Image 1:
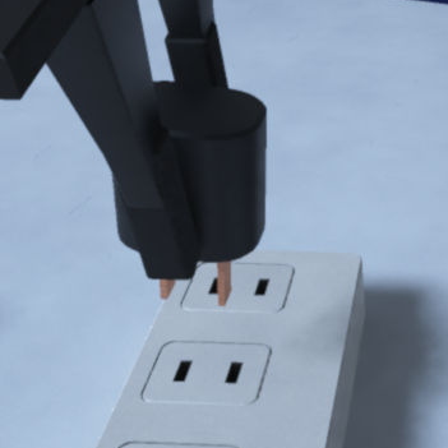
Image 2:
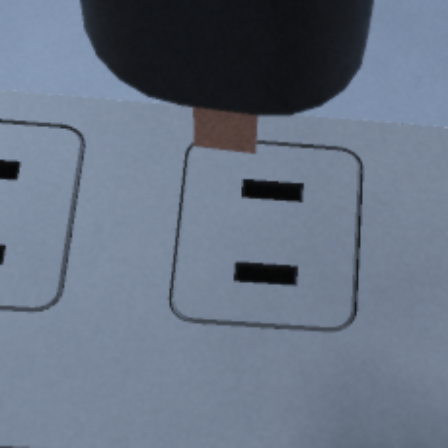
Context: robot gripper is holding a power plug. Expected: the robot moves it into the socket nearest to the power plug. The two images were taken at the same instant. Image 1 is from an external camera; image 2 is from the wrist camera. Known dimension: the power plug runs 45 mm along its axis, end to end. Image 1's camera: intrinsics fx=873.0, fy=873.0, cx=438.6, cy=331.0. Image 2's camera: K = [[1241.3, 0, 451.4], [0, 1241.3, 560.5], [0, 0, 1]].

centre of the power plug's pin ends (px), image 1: (196, 295)
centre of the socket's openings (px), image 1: (208, 371)
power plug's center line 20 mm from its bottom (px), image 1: (193, 217)
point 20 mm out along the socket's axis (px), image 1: (194, 307)
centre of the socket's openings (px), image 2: (269, 231)
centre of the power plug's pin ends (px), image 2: (230, 93)
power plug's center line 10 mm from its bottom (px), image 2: (230, 30)
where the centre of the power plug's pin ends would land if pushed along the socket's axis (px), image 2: (241, 244)
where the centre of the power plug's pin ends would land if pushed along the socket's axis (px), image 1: (214, 381)
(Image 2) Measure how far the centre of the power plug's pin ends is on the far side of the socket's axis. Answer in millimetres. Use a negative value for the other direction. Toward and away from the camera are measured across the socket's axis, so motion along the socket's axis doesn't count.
-1.8
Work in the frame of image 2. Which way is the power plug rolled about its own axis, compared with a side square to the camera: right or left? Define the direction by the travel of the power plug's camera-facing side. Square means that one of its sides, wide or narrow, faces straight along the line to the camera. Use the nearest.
left
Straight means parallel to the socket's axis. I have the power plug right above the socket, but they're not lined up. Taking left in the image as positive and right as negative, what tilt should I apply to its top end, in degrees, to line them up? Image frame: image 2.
3°
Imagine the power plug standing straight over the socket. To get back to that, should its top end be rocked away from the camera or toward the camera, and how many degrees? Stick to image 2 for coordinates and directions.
Away from the camera, 7 degrees.
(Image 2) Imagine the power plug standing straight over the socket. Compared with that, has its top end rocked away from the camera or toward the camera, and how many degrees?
Toward the camera, 7 degrees.
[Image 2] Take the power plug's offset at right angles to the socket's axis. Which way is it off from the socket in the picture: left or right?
Left
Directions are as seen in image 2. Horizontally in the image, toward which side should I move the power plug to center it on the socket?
The right.
